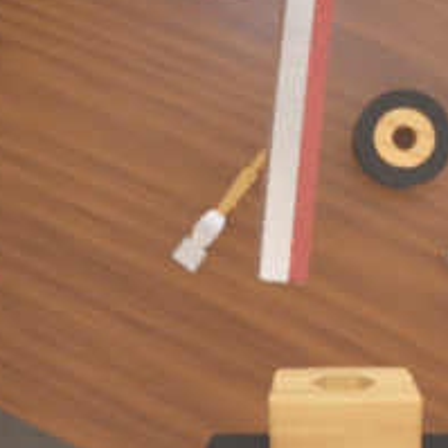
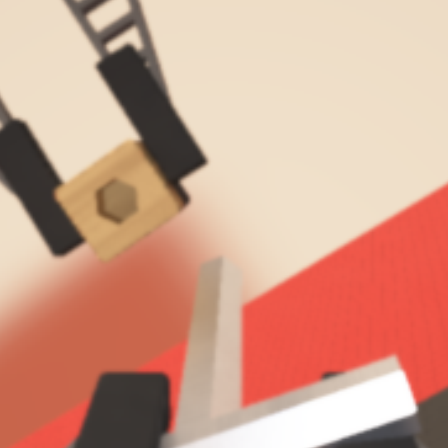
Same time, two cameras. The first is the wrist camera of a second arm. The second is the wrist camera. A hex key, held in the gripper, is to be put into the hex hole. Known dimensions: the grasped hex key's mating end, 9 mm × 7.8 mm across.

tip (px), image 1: (280, 281)
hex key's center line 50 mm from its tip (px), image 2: (210, 388)
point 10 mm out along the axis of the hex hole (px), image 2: (109, 204)
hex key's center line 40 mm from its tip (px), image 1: (302, 44)
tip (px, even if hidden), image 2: (219, 277)
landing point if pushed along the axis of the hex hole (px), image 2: (220, 269)

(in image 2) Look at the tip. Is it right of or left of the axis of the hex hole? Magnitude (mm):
right, 20.8 mm
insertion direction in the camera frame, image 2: [0.02, -0.23, 0.97]
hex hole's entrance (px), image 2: (116, 201)

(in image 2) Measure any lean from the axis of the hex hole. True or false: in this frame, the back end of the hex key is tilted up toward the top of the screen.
False
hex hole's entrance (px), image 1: (343, 382)
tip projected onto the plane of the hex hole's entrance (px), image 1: (281, 349)

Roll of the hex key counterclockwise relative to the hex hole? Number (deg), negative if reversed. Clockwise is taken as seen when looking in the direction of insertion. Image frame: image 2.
-13

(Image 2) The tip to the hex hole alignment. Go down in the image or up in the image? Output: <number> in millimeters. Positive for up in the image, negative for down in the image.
13.8
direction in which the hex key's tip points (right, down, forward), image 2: [0.02, -0.39, 0.92]

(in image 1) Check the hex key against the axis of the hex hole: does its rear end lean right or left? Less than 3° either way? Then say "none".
right

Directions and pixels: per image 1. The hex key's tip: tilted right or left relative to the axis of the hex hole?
left
